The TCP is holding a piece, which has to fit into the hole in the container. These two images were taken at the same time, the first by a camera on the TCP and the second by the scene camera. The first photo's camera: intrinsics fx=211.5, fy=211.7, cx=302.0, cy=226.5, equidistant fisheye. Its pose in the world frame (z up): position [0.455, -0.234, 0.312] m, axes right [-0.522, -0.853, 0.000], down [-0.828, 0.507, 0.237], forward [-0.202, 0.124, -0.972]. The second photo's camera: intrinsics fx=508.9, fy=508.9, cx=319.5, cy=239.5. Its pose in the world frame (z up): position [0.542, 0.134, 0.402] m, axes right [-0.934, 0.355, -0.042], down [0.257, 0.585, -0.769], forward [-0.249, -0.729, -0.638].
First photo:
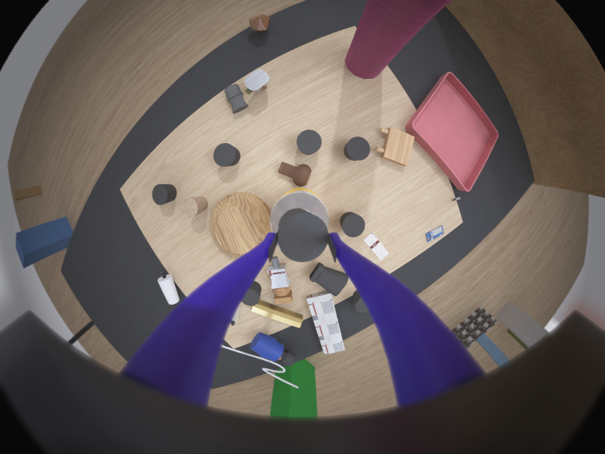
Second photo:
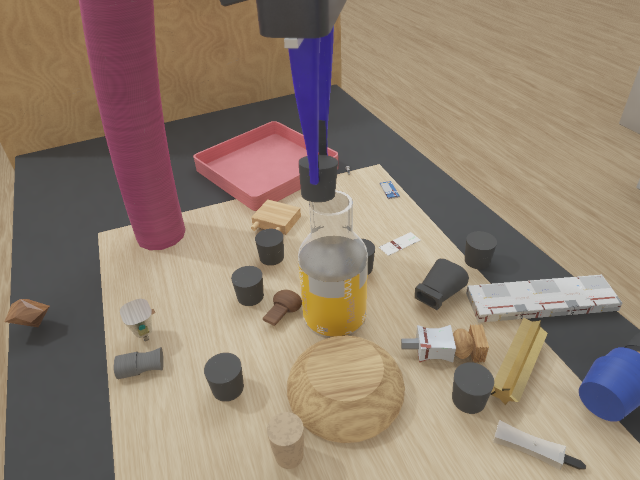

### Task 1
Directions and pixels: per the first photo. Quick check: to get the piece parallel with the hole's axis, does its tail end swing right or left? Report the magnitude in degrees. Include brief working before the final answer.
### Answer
Leading end at (297, 226)
30 mm back along its center line: (303, 238)
If it were straight, that would be at (295, 237)
The difference has a component of 7.8 px right
At about 1.56 px/mm, that's 7.8 / 1.56 = 5.0 mm
Its tail end leans asin(5.0 / 30) = 10° that way, so its leading end points left
=> Left, 10°
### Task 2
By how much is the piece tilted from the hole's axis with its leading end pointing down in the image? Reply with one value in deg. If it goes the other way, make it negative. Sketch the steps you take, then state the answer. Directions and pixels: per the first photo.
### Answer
Leading end at (297, 226)
30 mm back along its center line: (303, 238)
If it were straight, that would be at (295, 237)
The difference has a component of 0.5 px down in the image
At about 1.49 px/mm, that's 0.5 / 1.49 = 0.3 mm
Its tail end leans asin(0.3 / 30) = 1° that way, so its leading end points up in the image
=> -1
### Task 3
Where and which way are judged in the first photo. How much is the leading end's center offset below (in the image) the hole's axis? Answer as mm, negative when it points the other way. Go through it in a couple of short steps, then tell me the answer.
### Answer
Leading end at (297, 226), hole at (298, 237)
Gap along the axis ≈ 7.3 mm
Pushed straight in, it lands at (297, 224)
Its miss has a component of 12.7 px up in the image
Scale that way ≈ 1.18 px/mm
Offset = 12.7 / 1.18 = 10.8 mm
=> -10.8
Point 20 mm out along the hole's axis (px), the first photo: (297, 245)
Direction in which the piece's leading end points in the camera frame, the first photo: [-0.17, -0.24, 0.96]
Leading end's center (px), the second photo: (318, 195)
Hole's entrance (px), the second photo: (330, 202)
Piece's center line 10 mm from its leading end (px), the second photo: (318, 184)
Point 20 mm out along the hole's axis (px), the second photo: (330, 182)
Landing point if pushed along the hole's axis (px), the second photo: (318, 201)
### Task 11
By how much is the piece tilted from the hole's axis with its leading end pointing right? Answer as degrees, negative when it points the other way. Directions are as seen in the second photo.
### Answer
-3
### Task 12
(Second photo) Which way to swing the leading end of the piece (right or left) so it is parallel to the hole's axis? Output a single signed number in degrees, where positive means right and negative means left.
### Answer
3
